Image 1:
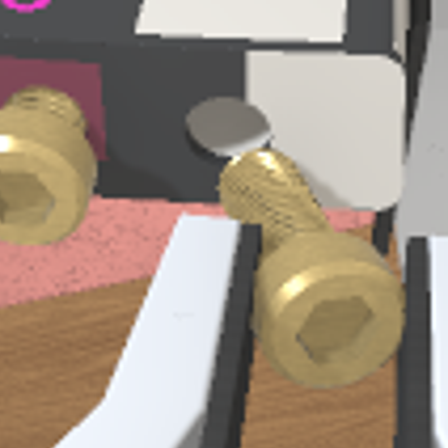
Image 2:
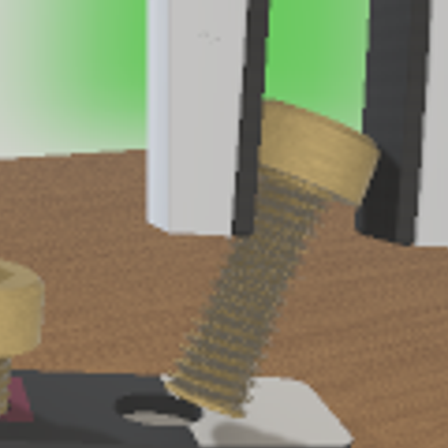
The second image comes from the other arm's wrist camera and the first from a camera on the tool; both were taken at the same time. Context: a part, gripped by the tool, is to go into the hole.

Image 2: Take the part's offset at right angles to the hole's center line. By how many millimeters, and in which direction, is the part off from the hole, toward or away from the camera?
3.3 mm toward the camera
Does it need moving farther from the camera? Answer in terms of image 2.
Yes.
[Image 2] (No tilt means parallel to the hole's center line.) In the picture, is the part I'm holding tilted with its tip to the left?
Yes
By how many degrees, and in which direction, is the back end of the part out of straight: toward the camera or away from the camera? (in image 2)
14°, away from the camera
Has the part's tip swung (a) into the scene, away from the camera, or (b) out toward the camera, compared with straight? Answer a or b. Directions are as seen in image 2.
b
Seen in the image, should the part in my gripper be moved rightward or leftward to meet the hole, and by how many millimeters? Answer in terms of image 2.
Leftward, 3.9 mm
